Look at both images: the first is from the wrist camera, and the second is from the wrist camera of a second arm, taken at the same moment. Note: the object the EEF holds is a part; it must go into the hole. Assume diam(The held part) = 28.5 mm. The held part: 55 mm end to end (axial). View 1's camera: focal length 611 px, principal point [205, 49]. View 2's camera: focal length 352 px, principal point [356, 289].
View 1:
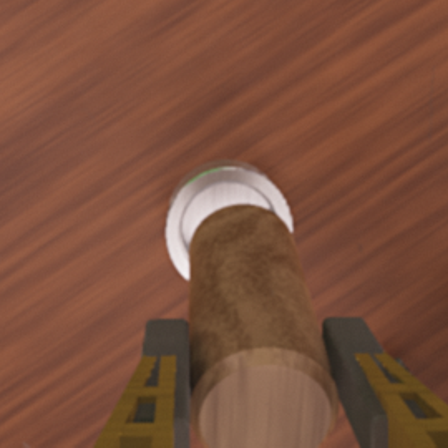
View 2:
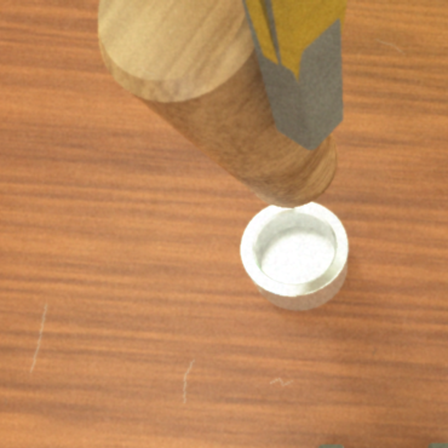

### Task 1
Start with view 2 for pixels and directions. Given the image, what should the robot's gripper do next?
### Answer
Tilt the part's rear end 14 degrees to the right and 12 degrees away from the viewer, pivoting on its leading end. Shift the part 5.6 mm to the left and 4.2 mm toward the viewer. Then guide it straight in.
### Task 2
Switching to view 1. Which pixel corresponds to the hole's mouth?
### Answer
[229, 231]
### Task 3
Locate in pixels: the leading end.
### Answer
[241, 246]
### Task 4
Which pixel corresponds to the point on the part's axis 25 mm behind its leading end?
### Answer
[250, 309]
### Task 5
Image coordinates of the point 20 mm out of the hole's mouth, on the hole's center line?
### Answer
[234, 248]
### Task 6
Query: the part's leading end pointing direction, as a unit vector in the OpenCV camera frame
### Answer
[-0.03, -0.28, 0.96]
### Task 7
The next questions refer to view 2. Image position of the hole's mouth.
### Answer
[294, 245]
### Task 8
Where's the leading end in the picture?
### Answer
[293, 164]
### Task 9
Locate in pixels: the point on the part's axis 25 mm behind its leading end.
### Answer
[257, 116]
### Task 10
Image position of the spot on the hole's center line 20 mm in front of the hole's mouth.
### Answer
[287, 219]
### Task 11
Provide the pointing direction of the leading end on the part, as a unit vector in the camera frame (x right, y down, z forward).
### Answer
[0.15, 0.09, 0.98]
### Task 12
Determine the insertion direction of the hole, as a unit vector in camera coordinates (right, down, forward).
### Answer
[-0.04, 0.34, 0.94]
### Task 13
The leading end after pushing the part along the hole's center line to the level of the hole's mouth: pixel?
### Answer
[306, 233]
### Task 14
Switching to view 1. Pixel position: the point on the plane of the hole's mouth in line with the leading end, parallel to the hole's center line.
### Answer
[230, 211]
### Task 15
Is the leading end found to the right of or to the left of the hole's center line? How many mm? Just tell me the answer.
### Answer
0.2 mm right
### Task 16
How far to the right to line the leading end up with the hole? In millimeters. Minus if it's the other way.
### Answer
-0.2
